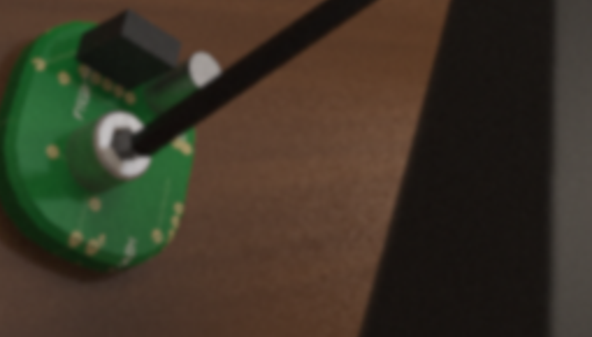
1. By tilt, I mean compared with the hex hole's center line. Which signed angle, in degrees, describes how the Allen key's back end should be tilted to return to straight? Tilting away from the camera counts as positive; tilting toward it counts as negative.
-9.8°
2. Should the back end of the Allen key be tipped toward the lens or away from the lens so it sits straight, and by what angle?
Toward the lens, 9.8°
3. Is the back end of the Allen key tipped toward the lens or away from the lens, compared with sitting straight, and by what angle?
Away from the lens, 9.8°
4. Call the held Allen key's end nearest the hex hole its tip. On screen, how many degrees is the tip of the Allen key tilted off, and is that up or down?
8.3°, down
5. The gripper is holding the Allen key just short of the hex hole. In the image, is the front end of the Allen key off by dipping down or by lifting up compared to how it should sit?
down
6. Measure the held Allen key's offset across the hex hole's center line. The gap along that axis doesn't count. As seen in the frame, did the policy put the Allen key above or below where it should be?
Below
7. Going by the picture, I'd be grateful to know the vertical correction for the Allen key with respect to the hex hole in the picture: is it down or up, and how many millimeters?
Up, 1.0 mm
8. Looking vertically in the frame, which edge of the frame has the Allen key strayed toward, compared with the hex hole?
The bottom edge
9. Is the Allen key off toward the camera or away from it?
toward
